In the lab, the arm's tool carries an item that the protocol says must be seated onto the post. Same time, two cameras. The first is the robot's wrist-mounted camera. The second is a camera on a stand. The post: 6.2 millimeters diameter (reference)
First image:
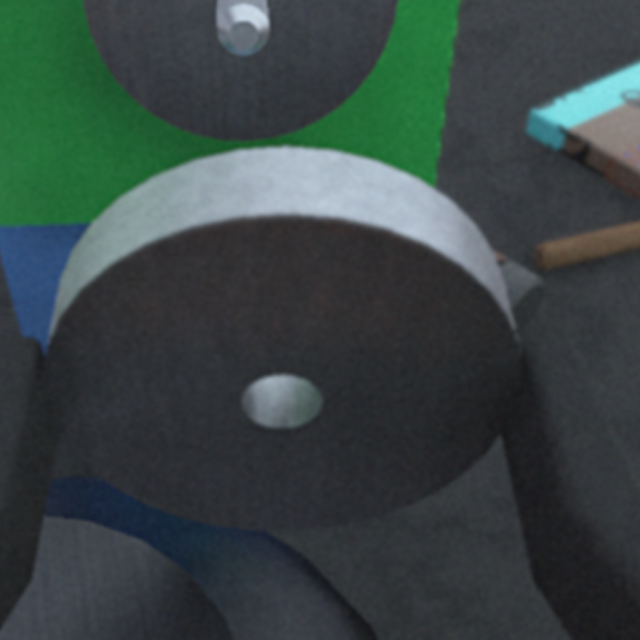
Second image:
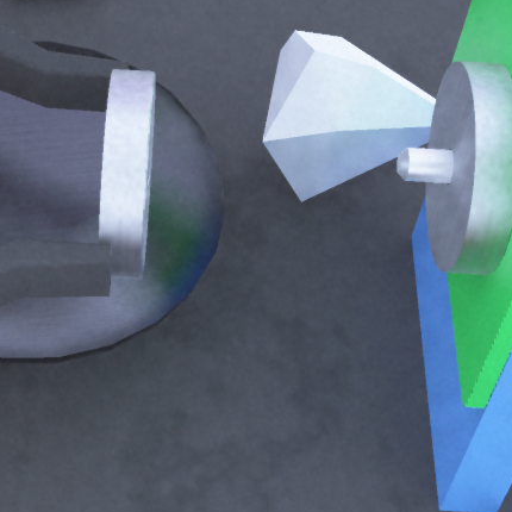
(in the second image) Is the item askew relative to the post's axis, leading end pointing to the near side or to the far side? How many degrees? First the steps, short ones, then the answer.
If it were straight, the item would be seen about 88° from end-on
It's seen about 91° from end-on
Its rear end leans 91 - 88 = 3° to the far side, so its leading end points to the near side
Answer: near side, 3 degrees
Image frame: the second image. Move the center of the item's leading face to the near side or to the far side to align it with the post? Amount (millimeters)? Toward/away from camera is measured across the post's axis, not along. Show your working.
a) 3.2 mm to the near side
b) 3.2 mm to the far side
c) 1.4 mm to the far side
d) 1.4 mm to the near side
The second image: leading end at (149, 175), post at (398, 163)
The first image: leading end at (280, 334), post at (243, 35)
Let g be the gap along the axis, d the offset away from the second image's camera, and s the offset downward in the second image
s ≈ 5.1 mm
In the second image it looks 45.7 mm out along the axis: 0.98 g + 0.19 d = 45.7
In the first image it looks 1.8 mm across the axis (right is positive): -0.65 d + 0.76 s = 1.8
Solving: g = 46.0 mm, d = 3.2 mm
Answer: a
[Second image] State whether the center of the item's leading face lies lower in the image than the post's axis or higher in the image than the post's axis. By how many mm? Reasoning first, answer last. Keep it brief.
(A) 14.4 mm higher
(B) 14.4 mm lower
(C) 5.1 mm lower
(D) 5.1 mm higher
Leading end at (149, 175), post at (398, 163)
Gap along the axis ≈ 46.0 mm
Pushed straight on, it lands at (393, 190)
Its miss has a component of 27.2 px toward the bottom of the picture
Scale that way ≈ 5.35 px/mm
Offset = 27.2 / 5.35 = 5.1 mm
Answer: C
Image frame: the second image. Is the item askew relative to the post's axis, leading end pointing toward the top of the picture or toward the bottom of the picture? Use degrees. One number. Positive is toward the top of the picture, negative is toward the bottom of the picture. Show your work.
Leading end at (149, 175)
10 mm back along its center line: (96, 172)
If it were straight, that would be at (96, 172)
The difference has a component of 0.1 px toward the top of the picture
At about 5.29 px/mm, that's 0.1 / 5.29 = 0.0 mm
Its rear end leans asin(0.0 / 10) = 0° that way
Answer: 0
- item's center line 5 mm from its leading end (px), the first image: (281, 376)
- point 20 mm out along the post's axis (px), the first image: (248, 124)
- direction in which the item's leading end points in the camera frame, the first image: [0.00, -0.76, 0.64]
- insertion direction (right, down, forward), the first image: [-0.04, -0.73, 0.68]
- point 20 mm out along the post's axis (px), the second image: (290, 157)
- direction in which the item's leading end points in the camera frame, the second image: [0.99, 0.06, -0.09]
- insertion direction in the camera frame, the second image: [1.00, 0.06, -0.03]
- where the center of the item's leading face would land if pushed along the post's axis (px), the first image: (260, 80)
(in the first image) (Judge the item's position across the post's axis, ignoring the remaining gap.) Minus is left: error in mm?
1.7 mm
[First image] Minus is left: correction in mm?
-1.7 mm
